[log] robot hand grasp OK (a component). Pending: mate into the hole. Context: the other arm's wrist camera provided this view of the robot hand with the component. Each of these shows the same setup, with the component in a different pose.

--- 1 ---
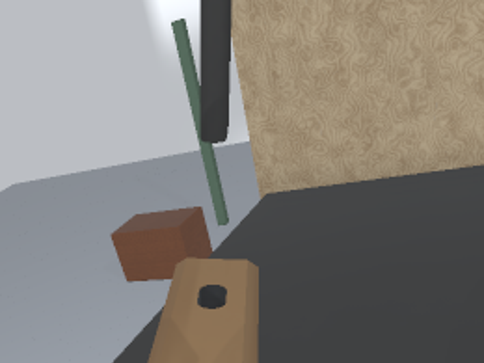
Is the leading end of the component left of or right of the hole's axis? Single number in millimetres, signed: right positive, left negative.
0.0

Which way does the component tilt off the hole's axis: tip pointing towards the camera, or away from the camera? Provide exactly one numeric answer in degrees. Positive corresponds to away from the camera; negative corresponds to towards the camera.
0.0

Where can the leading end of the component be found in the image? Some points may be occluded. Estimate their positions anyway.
(214, 136)

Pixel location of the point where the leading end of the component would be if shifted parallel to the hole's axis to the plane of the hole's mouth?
(212, 296)

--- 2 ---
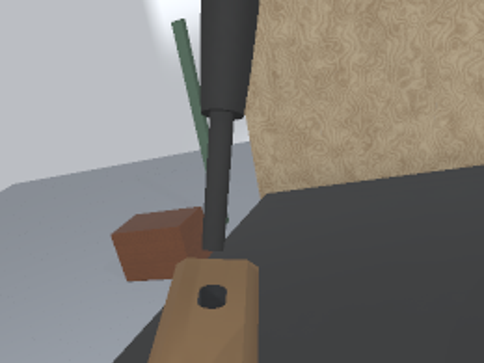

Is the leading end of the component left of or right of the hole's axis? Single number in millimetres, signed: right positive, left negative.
0.0

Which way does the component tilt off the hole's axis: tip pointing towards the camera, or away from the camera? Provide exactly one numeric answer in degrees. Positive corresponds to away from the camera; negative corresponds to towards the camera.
-17.6

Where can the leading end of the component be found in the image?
(213, 249)

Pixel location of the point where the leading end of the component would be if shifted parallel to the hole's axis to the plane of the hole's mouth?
(212, 280)

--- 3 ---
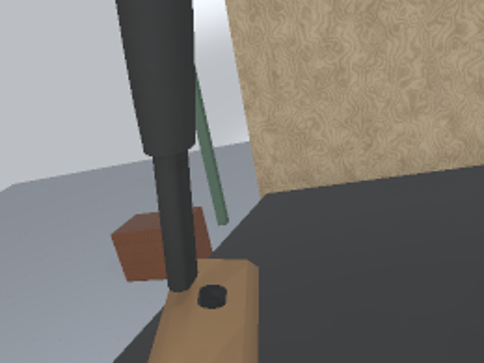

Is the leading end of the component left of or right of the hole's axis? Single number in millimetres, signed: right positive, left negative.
-3.1

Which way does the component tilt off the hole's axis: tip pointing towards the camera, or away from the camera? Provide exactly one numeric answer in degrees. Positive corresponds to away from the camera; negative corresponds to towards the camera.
-0.4

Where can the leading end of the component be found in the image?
(183, 281)

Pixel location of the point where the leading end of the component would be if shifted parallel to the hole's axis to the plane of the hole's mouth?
(183, 298)

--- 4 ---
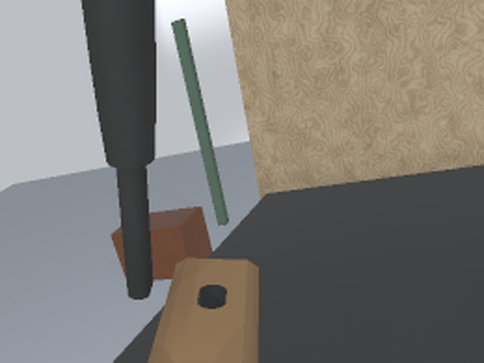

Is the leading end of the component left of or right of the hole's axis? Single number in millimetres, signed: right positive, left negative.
-7.7

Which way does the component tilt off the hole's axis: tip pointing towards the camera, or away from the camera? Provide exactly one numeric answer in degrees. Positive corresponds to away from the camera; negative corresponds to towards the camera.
0.0

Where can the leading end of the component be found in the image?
(140, 289)

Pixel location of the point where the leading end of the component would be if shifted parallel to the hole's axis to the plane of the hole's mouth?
(141, 295)

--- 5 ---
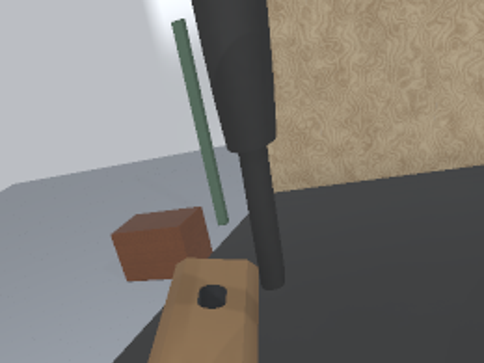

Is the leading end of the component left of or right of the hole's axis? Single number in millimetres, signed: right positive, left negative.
+6.3

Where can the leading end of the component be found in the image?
(273, 279)

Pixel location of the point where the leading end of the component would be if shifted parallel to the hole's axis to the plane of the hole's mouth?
(270, 306)

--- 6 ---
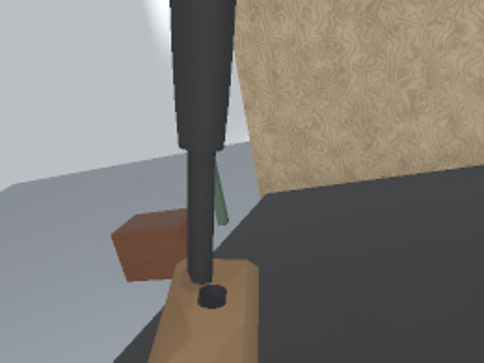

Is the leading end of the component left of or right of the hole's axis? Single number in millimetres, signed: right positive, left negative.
-1.4

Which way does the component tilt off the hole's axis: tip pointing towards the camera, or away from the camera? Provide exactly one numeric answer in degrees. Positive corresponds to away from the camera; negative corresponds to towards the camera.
-5.7

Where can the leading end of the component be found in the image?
(199, 277)

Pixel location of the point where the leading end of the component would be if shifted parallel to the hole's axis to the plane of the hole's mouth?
(199, 283)

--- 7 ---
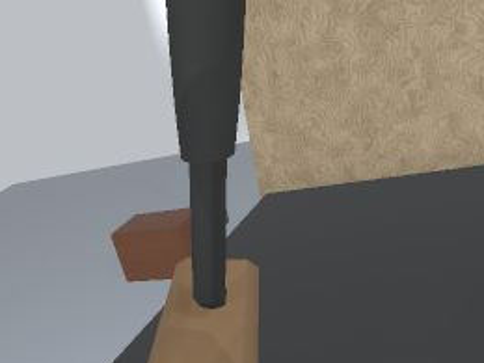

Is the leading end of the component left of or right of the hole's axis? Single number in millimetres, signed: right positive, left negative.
-0.3

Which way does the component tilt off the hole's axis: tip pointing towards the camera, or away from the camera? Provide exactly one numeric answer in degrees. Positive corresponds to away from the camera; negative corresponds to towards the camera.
-1.7

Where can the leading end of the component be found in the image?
(209, 293)

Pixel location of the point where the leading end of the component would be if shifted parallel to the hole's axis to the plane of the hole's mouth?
(209, 308)

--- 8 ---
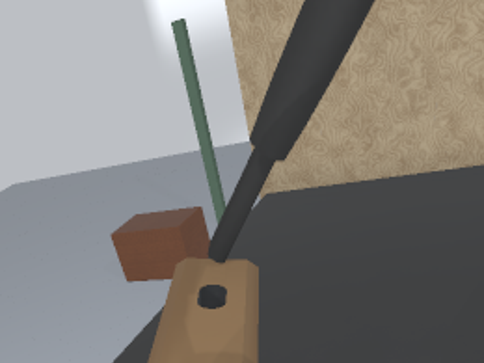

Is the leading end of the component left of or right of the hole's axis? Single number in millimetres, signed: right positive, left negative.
+0.4

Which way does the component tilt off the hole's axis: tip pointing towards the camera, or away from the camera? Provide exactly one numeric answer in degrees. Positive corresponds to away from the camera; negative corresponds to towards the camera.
+2.5

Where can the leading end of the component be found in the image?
(216, 253)

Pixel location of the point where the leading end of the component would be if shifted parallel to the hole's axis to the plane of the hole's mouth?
(216, 258)
